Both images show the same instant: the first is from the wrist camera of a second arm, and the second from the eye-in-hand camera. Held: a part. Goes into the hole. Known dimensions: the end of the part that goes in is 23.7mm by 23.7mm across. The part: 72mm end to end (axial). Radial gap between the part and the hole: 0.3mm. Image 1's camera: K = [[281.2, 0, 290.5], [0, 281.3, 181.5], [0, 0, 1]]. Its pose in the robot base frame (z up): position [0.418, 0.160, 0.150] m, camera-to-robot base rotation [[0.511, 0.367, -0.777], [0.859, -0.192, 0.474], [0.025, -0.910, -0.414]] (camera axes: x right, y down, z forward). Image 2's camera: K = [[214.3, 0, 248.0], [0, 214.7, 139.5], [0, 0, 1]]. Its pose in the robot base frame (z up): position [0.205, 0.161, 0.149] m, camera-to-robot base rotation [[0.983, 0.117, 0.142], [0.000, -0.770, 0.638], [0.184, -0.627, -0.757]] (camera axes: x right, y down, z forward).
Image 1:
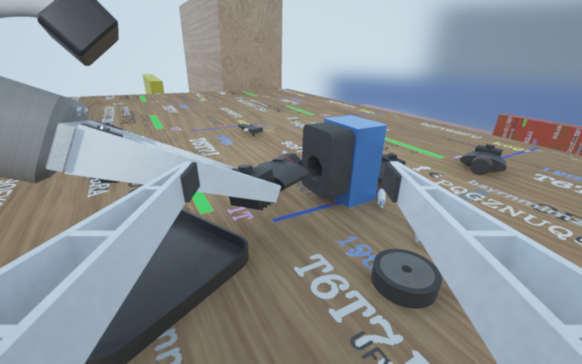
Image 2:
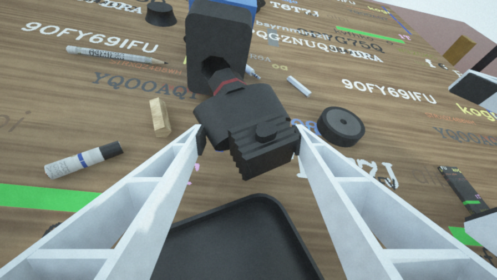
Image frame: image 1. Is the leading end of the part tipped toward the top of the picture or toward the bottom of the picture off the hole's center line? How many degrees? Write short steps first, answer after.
Leading end at (292, 164)
30 mm back along its center line: (274, 175)
If it were straight, that would be at (264, 170)
The difference has a component of 6.6 px toward the bottom of the picture
At about 1.12 px/mm, that's 6.6 / 1.12 = 5.9 mm
Its back end leans asin(5.9 / 30) = 11° that way, so its leading end points toward the top of the picture
Answer: 11 degrees up
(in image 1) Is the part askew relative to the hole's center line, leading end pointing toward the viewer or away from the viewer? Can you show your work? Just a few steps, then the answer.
If it were straight, the part would be seen about 61° from end-on
It's seen about 38° from end-on
Its back end leans 61 - 38 = 23° toward the viewer, so its leading end points away from the viewer
Answer: away
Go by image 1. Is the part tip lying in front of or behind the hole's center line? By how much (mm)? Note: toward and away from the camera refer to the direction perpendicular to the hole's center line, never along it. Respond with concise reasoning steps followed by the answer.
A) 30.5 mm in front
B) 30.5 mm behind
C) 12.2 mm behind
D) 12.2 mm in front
Image 1: leading end at (292, 164), hole at (314, 168)
Image 2: leading end at (223, 82), hole at (215, 70)
Let g be the gap along the axis, d the offset away from image 1's camera, and s the offset downward in image 1
s ≈ -7.4 mm
In image 1 it looks 19.4 mm out along the axis: 0.83 g + 0.55 d + 0.01 s = 19.4
In image 2 it looks 6.9 mm across the axis (right is positive): -0.87 d + 0.5 s = 6.9
Solving: g = 31.5 mm, d = -12.2 mm
Answer: D
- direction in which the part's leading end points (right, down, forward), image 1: [0.55, -0.34, 0.76]
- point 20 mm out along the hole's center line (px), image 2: (213, 84)
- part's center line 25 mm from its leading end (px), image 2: (237, 105)
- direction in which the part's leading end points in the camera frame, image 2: [-0.43, -0.75, 0.50]
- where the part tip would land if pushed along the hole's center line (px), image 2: (226, 59)
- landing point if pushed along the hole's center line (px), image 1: (319, 159)
